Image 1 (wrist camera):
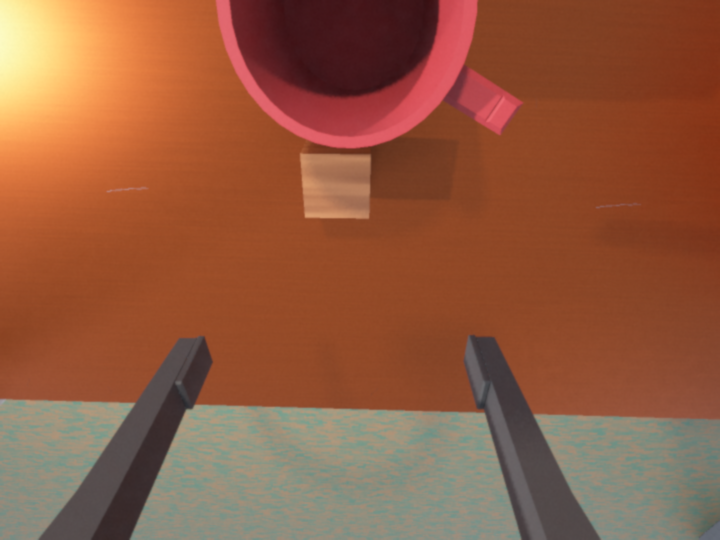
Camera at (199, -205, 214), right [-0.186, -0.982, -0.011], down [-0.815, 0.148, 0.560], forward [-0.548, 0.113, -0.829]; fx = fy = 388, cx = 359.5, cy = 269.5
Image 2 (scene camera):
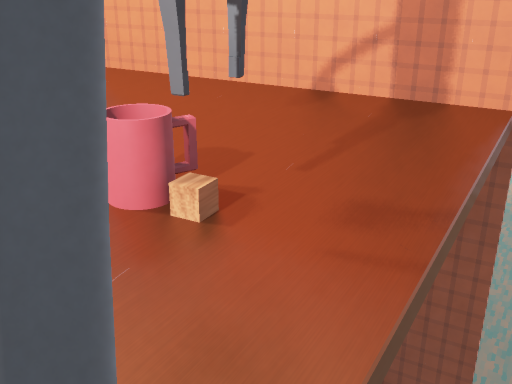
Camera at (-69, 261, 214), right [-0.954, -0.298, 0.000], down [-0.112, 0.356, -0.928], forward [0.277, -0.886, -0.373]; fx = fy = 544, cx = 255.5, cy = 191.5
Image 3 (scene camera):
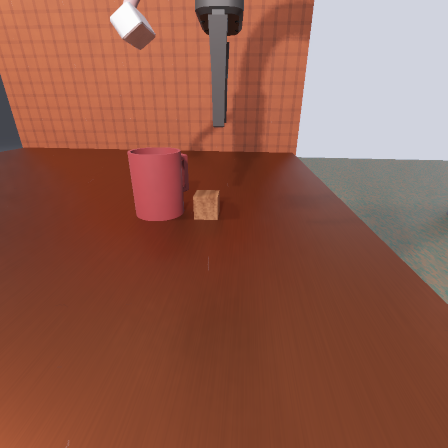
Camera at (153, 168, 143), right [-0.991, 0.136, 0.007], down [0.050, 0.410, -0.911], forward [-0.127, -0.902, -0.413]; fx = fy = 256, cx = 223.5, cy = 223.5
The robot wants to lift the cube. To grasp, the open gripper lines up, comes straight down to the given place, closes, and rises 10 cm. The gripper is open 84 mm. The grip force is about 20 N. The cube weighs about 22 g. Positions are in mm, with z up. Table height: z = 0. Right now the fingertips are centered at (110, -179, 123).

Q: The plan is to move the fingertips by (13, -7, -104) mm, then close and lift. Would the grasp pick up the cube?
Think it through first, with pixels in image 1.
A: Open fingertips: (276, 188) and (435, 186)
Their height above the table: 19 mm
Way in: clear.
The fingers overlap it by 14 mm from their tips.
Width at the pads: 33 mm
Once gripped, the pads press on it head-on.
Weight: about 22 g
Center of mass: (338, 175), 6 mm horizontally from the middle of where it's gripped
The pads can hold that.
Answer: Yes.
